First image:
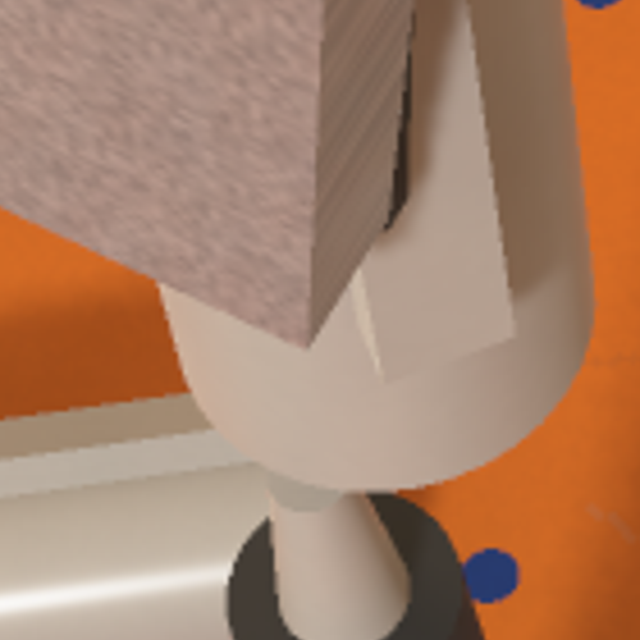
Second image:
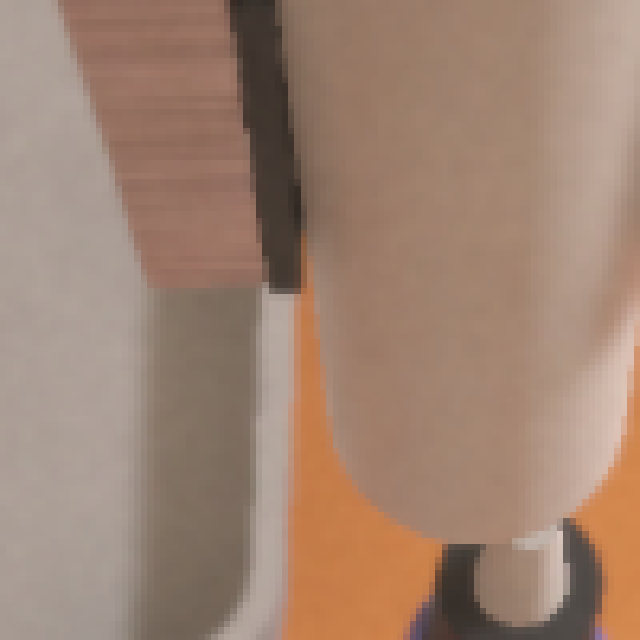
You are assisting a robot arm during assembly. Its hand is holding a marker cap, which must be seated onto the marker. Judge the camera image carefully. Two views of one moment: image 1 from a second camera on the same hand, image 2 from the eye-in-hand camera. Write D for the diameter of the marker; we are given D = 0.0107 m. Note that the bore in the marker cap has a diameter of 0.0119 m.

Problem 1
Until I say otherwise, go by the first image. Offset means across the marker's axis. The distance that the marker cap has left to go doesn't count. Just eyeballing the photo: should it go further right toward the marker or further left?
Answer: It should go further left.

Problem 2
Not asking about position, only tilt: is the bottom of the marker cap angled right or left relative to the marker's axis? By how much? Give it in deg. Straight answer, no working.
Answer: 2° left

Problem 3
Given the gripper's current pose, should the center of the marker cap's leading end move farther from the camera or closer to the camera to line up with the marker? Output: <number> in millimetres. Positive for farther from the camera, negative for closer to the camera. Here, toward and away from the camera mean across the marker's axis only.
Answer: -0.5

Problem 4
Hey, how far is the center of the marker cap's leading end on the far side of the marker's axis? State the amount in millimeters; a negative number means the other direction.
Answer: +0.5
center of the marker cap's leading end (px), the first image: x=385, y=315
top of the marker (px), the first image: x=308, y=475
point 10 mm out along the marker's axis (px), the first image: x=267, y=338
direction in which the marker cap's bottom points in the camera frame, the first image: [0.14, 0.42, 0.90]
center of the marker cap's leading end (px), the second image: x=476, y=407
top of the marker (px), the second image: x=530, y=521
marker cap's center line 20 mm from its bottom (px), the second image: x=478, y=225
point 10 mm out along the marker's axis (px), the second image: x=543, y=449
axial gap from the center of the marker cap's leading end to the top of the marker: 8.6 mm
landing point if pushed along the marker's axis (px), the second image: x=469, y=471
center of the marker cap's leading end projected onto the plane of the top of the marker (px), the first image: x=415, y=435

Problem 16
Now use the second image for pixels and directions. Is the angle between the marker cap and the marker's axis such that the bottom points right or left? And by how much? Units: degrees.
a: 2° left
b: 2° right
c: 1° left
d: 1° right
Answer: b

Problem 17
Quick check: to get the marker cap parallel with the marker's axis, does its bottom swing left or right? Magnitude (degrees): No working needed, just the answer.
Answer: 2° left
